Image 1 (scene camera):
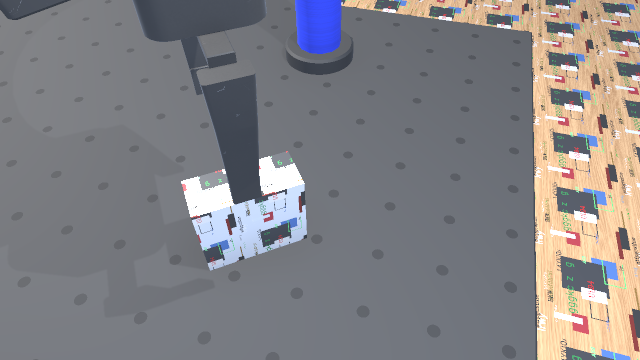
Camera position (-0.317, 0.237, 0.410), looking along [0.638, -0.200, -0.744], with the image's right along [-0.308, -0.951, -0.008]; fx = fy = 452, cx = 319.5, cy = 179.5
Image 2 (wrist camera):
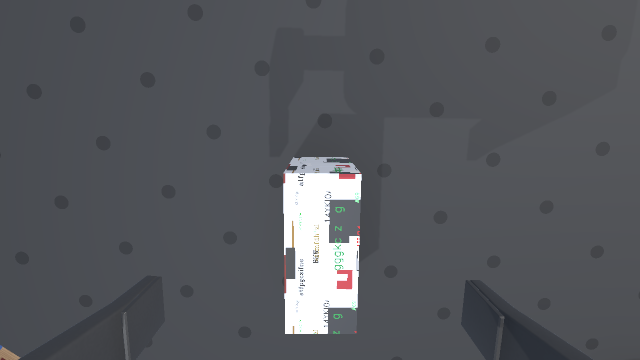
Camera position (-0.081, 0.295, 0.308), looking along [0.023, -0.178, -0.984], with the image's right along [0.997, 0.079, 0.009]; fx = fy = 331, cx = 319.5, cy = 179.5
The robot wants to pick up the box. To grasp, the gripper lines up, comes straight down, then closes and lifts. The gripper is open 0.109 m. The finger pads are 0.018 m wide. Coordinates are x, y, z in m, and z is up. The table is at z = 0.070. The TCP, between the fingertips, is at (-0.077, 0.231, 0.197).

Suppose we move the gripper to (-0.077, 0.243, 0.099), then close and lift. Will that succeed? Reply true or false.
true
